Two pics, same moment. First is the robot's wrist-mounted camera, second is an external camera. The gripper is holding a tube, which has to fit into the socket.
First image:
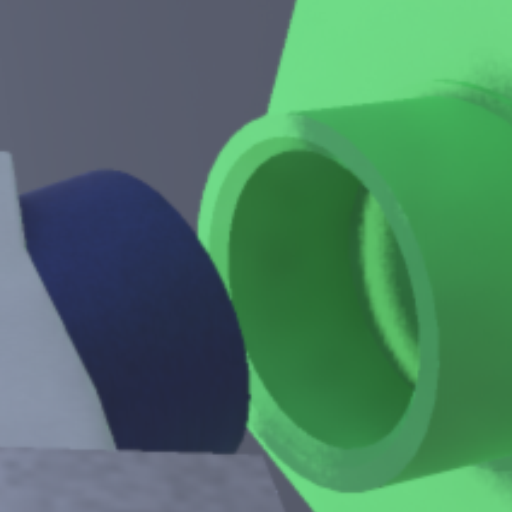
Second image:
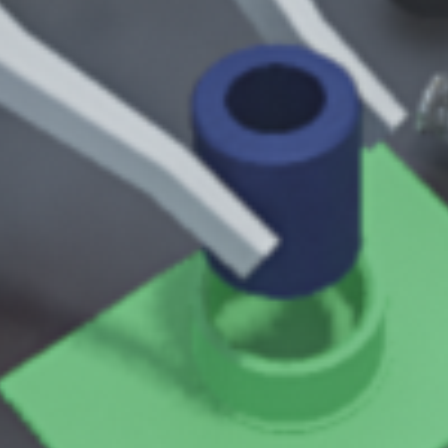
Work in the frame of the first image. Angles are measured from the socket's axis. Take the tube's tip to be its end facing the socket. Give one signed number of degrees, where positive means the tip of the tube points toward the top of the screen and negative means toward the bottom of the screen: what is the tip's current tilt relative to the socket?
10

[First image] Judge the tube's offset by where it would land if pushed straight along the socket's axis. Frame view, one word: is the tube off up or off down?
up

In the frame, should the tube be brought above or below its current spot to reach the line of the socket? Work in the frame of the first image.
Below

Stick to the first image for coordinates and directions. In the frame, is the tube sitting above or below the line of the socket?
Above

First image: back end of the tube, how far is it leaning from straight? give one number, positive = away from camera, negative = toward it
-2°

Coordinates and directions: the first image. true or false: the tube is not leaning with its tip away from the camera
false

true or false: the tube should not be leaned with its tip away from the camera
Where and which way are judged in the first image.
true
